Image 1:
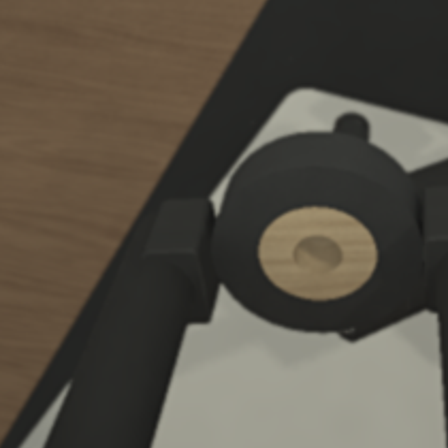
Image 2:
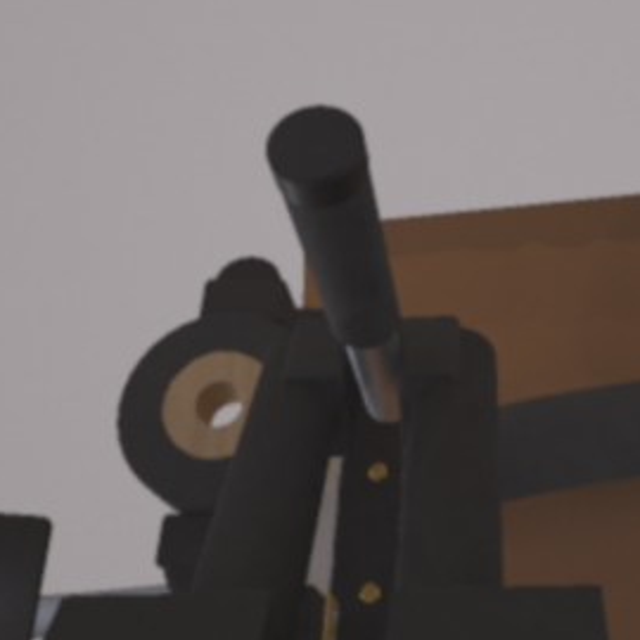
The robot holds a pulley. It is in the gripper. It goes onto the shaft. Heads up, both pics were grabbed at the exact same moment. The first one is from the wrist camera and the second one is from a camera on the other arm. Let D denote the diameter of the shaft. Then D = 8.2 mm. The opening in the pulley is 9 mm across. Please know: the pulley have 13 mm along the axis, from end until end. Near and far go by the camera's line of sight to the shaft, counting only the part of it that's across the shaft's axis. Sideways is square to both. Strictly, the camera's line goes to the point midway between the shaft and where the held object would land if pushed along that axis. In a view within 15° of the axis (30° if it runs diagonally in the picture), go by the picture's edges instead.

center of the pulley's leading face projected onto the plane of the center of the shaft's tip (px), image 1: (323, 204)
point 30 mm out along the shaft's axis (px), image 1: (337, 440)
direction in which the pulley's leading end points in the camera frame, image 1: [-0.02, -0.49, 0.87]
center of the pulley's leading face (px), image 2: (219, 403)
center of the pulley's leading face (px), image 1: (322, 213)
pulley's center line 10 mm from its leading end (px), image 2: (231, 420)

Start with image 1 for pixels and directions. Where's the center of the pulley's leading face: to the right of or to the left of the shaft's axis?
left

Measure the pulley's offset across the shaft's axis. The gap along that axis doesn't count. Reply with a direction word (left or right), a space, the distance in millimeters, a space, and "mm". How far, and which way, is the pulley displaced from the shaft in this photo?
left 6 mm

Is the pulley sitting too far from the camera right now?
No
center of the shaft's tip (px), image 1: (342, 324)
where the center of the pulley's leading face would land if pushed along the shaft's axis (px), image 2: (214, 397)
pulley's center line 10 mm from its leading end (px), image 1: (319, 245)
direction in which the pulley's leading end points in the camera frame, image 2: [0.00, -0.50, -0.87]
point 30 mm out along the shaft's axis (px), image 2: (404, 454)

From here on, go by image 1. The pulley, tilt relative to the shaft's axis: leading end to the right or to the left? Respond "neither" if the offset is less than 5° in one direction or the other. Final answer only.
neither
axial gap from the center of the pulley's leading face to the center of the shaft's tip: 3 mm
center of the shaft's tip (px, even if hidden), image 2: (390, 404)

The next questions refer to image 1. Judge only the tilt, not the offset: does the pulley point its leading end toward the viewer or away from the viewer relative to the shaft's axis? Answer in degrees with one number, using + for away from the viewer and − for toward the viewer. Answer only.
1

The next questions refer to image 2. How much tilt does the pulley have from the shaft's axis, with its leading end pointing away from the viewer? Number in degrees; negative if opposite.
-1
